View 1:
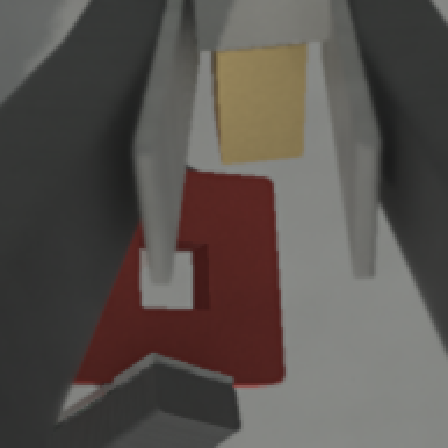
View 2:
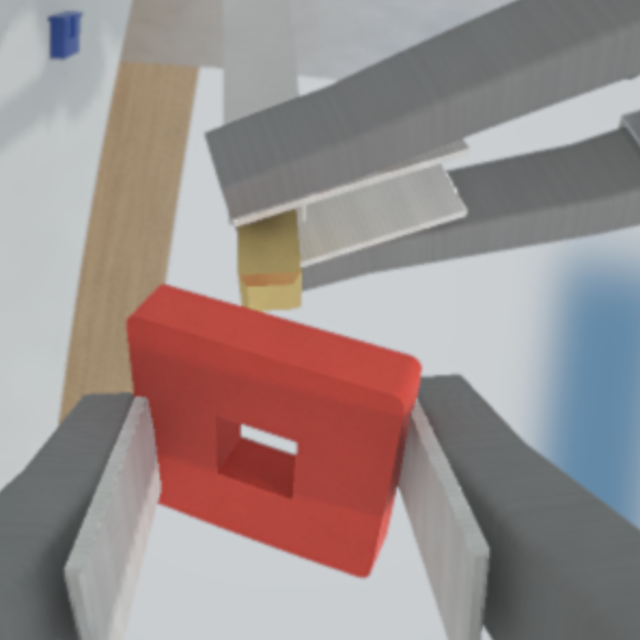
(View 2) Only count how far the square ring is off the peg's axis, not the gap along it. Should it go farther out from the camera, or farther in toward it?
Farther out from the camera, 11.8 mm.
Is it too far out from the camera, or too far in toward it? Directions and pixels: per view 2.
Too far in toward the camera, 11.8 mm.
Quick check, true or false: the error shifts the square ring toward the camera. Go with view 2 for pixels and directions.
True
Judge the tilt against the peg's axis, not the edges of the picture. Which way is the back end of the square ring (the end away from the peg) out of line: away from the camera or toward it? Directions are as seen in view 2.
Toward it
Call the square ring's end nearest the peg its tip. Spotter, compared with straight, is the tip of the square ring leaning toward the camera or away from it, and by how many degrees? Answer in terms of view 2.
Away from the camera, 22°
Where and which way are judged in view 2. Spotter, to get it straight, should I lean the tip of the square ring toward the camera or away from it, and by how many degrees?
Toward the camera, 22°
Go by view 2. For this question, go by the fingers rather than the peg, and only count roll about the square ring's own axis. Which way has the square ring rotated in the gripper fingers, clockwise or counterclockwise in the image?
Clockwise
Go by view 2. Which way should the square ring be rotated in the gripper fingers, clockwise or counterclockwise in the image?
Counterclockwise
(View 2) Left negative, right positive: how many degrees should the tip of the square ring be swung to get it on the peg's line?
-25°
